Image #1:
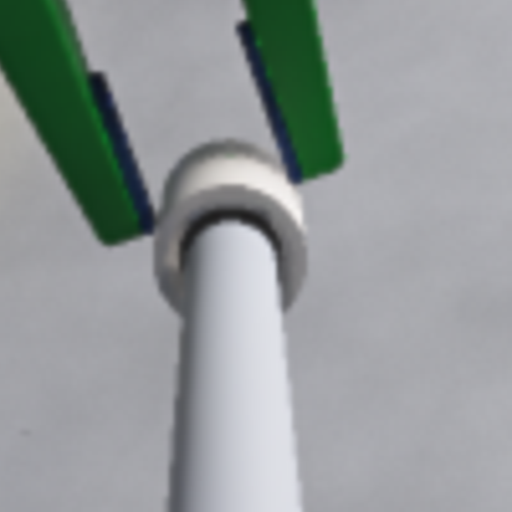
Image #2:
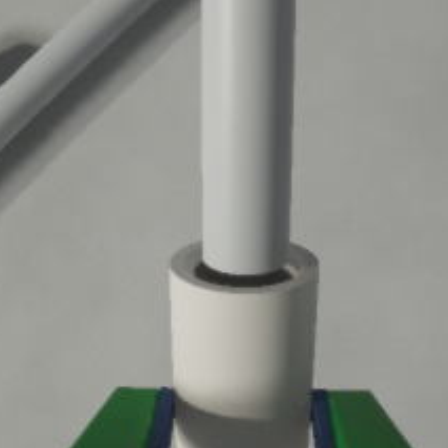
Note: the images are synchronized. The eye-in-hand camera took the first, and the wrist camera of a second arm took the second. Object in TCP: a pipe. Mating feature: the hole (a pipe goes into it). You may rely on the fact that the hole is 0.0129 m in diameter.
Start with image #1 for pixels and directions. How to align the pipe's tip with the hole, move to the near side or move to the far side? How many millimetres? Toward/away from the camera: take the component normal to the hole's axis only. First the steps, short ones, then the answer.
Image #1: tip at (230, 266), hole at (230, 260)
Image #2: tip at (246, 257), hole at (244, 262)
Let g be the gap along the axis, d the offset away from image #1's camera, and s the offset to the right in image #1
s ≈ 0.0 mm
In image #1 it looks 0.8 mm out along the axis: 0.26 g + 0.96 d = 0.8
In image #2 it looks 0.6 mm out along the axis: 0.92 g + 0.37 d + 0.12 s = 0.6
Solving: g = 0.4 mm, d = 0.7 mm
So: Near side, 0.7 mm
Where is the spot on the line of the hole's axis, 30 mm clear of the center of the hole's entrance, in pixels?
(230, 334)
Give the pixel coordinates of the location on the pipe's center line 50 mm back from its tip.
(232, 406)
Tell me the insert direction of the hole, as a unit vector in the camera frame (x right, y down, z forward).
[0.00, -0.30, 0.95]
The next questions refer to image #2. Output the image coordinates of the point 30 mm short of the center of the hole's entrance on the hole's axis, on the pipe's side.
(247, 22)
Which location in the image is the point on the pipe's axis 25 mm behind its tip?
(248, 60)
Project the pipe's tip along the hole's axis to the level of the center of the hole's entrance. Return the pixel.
(246, 260)
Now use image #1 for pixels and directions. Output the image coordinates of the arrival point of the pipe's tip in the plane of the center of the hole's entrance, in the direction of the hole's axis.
(230, 265)
